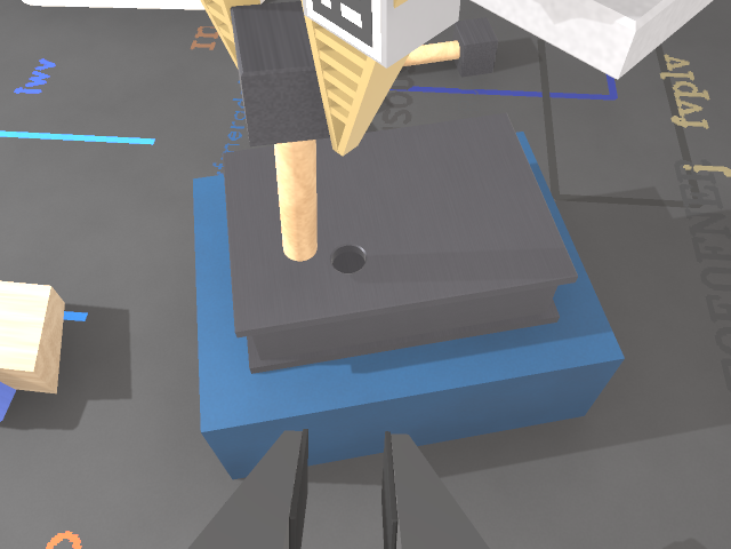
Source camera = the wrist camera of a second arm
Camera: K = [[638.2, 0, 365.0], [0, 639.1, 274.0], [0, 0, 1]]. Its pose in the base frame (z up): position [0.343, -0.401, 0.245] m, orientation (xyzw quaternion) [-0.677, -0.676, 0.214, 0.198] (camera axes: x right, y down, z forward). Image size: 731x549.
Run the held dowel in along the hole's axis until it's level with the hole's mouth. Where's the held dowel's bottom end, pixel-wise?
(304,271)
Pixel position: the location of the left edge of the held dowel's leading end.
(285,249)
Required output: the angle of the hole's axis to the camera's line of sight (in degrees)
35 deg
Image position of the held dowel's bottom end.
(300,248)
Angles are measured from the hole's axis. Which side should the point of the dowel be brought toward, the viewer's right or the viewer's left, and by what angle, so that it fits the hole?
The viewer's right, 4°
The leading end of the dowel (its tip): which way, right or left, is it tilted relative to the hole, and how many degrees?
Left, 4°
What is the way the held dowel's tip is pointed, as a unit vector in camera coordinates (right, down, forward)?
[-0.06, 0.55, 0.83]
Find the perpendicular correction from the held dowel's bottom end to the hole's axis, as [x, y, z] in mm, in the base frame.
[-4.4, 12.2, 0.0]
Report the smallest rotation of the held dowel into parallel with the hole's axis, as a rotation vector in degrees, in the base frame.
[5, -1, 0]
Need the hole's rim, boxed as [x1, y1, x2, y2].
[331, 244, 365, 272]
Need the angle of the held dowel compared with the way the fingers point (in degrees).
5 deg
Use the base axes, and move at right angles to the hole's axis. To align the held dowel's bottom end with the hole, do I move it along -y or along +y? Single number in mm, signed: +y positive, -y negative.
12
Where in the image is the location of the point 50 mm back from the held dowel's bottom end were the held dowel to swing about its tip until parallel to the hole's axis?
(273,100)
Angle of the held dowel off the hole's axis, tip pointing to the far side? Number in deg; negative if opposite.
1
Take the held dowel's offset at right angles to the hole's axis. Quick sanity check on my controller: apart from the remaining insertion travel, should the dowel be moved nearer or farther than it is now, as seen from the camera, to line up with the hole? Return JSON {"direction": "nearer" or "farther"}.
{"direction": "farther"}
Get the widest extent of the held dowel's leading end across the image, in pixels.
29 px
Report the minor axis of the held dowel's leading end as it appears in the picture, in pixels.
23 px
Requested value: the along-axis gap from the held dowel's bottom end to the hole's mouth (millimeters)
11 mm
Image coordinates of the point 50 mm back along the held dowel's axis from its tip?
(293,102)
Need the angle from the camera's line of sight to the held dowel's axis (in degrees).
36 deg
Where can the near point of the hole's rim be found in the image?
(350,272)
